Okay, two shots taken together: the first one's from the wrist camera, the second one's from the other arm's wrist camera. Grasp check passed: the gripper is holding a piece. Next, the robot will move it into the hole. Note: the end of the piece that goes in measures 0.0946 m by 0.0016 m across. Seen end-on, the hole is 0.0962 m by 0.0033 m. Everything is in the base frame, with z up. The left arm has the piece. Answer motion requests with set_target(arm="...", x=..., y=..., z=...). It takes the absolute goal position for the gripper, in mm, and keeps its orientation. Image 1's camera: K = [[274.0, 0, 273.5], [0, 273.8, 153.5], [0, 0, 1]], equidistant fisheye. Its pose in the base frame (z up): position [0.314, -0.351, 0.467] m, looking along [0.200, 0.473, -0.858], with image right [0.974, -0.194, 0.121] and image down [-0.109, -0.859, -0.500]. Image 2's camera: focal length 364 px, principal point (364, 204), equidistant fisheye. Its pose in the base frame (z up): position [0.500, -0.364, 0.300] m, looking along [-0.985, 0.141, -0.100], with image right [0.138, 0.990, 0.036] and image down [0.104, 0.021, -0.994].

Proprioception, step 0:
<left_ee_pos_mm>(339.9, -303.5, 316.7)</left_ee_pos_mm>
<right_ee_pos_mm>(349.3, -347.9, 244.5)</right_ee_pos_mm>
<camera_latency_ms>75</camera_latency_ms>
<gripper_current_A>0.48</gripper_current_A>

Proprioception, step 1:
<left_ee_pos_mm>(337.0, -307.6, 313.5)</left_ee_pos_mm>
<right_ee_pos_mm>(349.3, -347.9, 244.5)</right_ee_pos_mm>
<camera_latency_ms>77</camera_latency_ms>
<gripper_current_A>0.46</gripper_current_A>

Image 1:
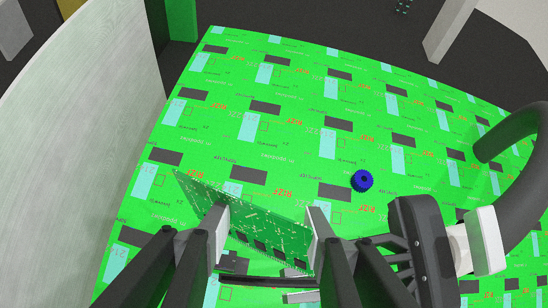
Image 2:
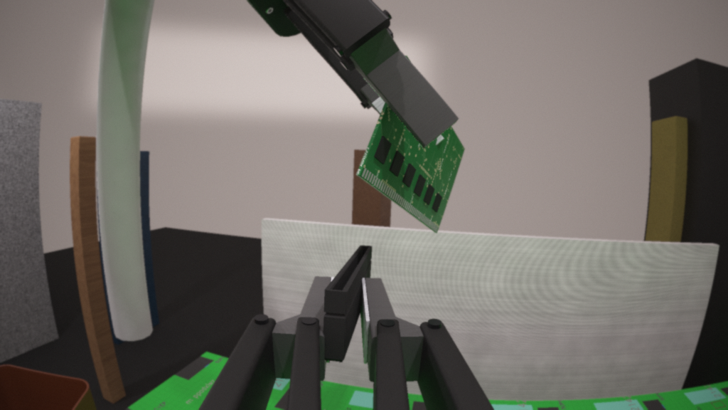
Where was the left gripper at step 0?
(339.9, -303.5, 316.7)

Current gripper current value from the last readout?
0.46 A
